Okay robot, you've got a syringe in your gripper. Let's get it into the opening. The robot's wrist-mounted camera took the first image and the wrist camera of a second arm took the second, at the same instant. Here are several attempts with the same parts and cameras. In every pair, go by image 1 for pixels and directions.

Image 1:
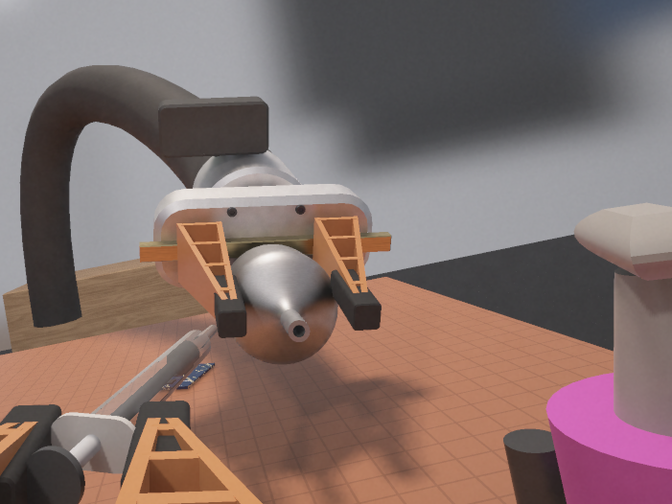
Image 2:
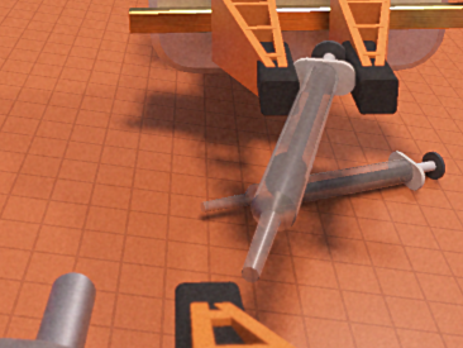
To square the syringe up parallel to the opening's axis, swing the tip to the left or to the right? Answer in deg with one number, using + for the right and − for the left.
-16
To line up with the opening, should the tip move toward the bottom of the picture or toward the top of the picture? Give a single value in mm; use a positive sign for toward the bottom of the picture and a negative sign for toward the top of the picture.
1.4
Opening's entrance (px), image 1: (299, 331)
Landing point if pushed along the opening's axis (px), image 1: (212, 327)
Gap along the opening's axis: 1.8 mm

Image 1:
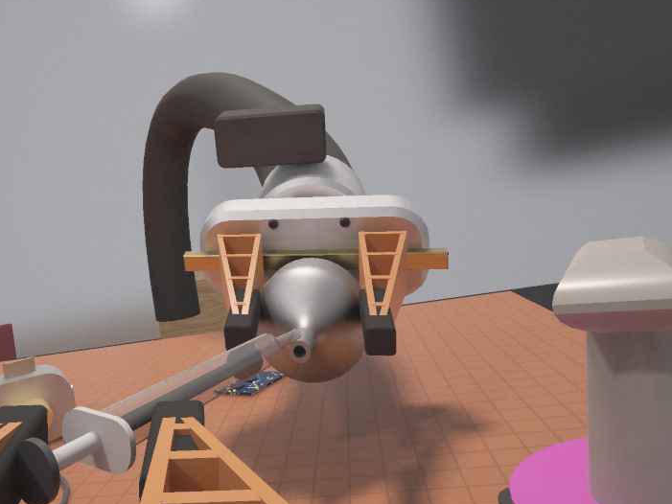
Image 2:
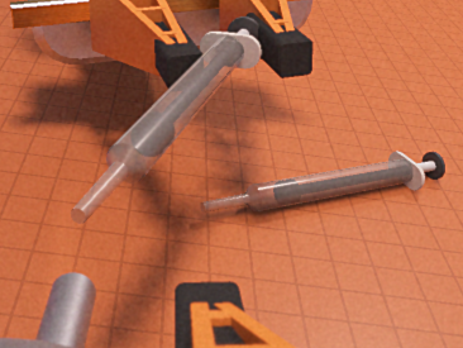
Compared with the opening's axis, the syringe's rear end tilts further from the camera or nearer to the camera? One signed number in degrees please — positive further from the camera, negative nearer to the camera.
7
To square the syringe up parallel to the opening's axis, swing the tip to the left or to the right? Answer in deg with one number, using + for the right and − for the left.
-18
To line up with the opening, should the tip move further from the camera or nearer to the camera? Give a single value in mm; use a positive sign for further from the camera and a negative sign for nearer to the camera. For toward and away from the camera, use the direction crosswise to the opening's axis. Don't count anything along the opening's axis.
8.3
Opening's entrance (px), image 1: (299, 351)
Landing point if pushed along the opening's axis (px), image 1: (299, 326)
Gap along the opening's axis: 10.0 mm
